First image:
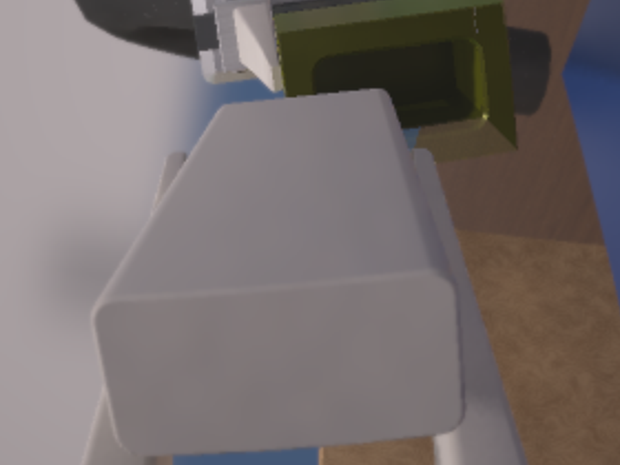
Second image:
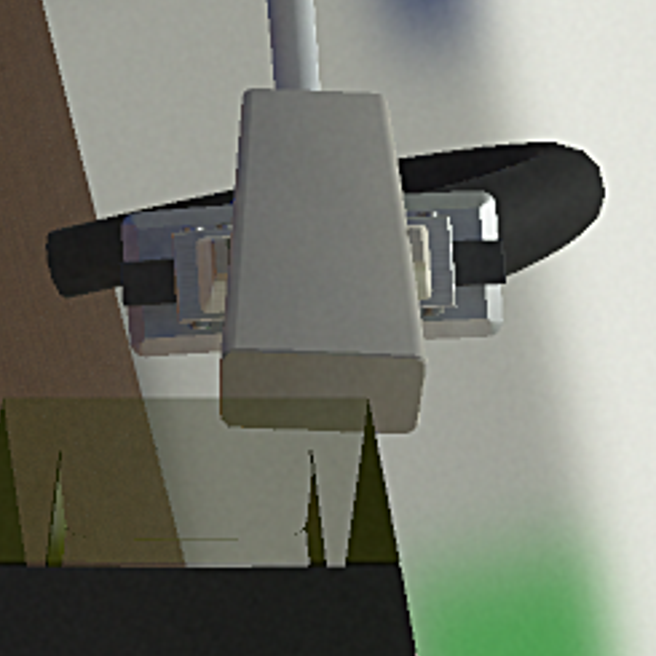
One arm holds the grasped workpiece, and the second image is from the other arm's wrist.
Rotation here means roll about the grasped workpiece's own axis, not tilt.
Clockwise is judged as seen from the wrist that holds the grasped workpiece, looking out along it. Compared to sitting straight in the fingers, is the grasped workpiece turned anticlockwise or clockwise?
anticlockwise

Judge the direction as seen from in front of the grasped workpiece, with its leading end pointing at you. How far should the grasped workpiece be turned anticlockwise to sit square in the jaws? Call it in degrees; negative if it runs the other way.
6
